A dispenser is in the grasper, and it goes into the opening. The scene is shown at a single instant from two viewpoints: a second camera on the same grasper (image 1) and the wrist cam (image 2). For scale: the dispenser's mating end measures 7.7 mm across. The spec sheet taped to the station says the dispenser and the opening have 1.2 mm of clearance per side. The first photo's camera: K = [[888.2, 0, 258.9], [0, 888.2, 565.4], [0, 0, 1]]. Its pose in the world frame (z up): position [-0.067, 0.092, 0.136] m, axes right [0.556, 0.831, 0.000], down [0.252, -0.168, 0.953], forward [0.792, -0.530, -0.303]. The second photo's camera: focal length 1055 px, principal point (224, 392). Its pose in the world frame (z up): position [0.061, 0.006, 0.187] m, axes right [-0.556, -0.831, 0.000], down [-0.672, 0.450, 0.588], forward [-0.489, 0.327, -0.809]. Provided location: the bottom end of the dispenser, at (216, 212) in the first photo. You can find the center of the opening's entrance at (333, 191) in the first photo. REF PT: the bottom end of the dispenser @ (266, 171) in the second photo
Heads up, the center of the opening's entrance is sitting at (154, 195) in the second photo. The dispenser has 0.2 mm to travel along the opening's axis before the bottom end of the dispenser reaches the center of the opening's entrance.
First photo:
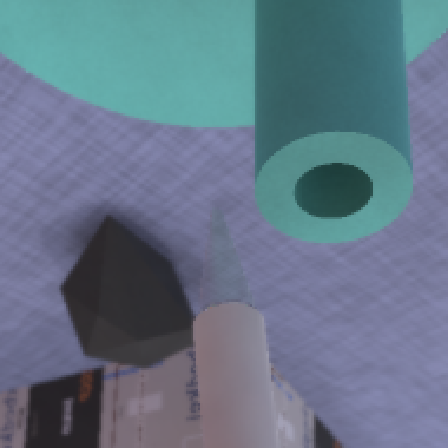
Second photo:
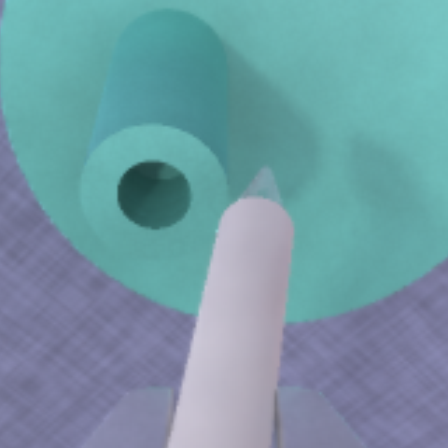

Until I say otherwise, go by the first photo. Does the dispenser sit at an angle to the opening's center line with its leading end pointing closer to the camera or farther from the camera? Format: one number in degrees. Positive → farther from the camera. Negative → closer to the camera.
0.0
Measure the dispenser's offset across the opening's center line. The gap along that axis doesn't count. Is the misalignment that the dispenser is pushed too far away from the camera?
Yes
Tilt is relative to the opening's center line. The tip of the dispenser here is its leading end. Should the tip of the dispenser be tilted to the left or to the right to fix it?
The tip should be tilted to the right.
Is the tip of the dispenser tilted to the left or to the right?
The tip is tilted to the left.
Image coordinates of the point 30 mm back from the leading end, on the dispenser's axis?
(238, 419)
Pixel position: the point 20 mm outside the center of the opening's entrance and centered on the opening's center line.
(337, 330)
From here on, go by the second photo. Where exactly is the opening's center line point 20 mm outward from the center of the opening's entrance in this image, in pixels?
(145, 269)
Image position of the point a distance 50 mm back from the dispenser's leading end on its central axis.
(228, 395)
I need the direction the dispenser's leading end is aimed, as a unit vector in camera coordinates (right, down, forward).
[0.10, -0.59, 0.80]
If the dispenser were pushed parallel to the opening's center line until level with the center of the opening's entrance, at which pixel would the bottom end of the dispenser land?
(266, 171)
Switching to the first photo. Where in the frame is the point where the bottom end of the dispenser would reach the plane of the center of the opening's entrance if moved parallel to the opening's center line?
(216, 210)
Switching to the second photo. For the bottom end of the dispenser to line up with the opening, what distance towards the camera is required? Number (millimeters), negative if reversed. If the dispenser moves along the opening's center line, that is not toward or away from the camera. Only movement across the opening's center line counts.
-4
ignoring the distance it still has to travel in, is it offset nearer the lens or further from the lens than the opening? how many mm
nearer the lens, 4 mm
